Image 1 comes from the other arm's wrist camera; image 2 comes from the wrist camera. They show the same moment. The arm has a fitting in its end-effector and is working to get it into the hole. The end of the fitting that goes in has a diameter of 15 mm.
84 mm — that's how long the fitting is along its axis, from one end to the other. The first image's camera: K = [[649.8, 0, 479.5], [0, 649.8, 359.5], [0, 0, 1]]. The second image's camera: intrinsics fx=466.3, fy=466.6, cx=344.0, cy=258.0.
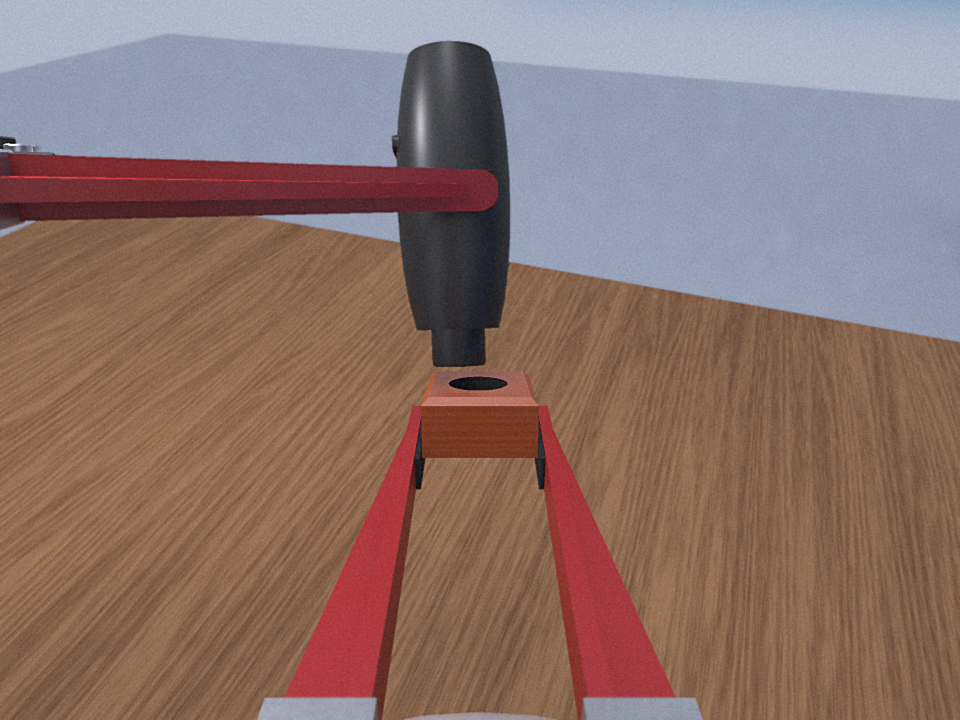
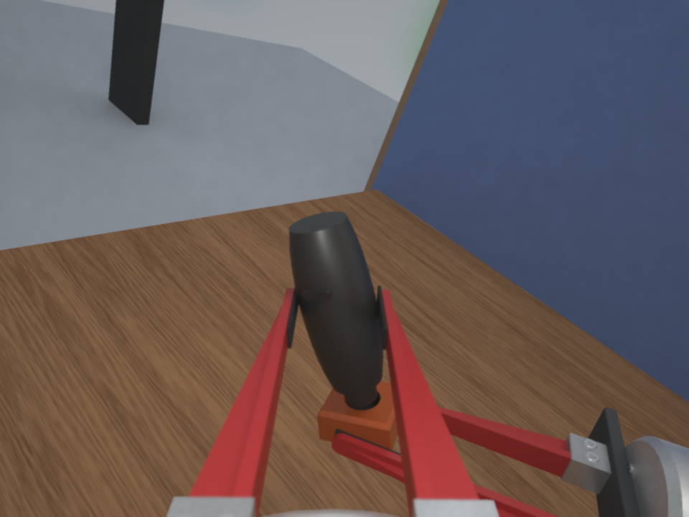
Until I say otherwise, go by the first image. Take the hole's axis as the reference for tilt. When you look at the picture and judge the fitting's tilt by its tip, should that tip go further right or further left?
The tip should go further left.

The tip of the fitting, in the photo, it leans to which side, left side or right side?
right

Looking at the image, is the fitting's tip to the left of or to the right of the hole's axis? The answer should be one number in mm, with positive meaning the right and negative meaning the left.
-5

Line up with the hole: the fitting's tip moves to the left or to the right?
right

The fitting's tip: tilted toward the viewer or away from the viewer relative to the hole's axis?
toward

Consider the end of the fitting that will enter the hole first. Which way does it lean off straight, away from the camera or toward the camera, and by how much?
Toward the camera, 9°
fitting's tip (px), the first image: [459, 365]
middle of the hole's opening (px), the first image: [478, 383]
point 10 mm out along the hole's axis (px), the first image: [478, 348]
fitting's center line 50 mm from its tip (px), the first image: [453, 184]
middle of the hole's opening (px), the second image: [362, 397]
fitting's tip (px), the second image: [361, 396]
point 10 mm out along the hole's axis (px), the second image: [361, 380]
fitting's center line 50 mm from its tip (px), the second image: [337, 298]
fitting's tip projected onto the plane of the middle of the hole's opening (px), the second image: [362, 405]
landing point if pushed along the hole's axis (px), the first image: [459, 384]
